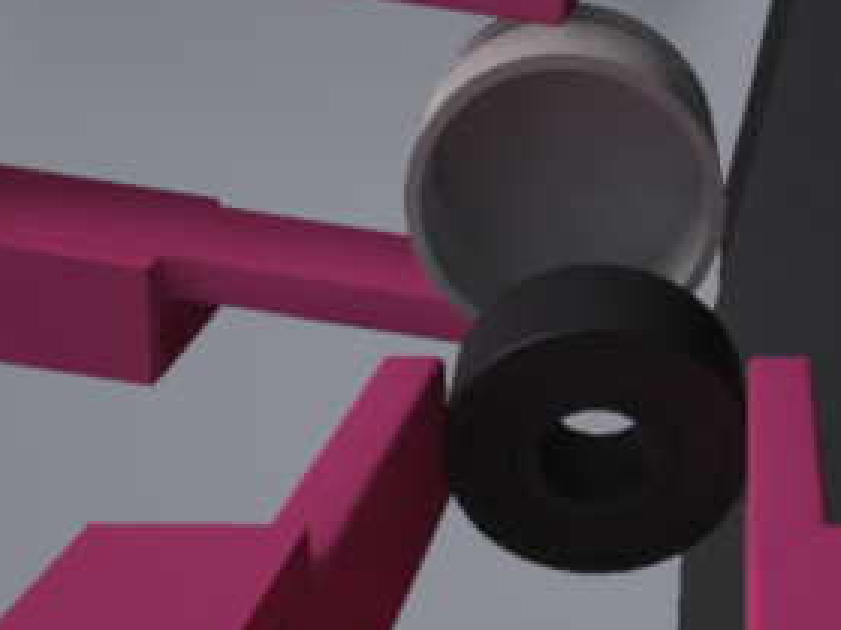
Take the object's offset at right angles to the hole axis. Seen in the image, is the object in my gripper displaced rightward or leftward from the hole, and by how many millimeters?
Rightward, 4.9 mm
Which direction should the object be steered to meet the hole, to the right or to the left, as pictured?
It should be steered to the left.
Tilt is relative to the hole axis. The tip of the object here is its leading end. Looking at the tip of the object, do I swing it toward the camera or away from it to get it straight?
Away
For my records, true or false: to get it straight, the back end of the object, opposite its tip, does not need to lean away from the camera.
True
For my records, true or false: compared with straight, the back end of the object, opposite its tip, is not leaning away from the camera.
False
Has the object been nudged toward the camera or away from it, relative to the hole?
Away from it
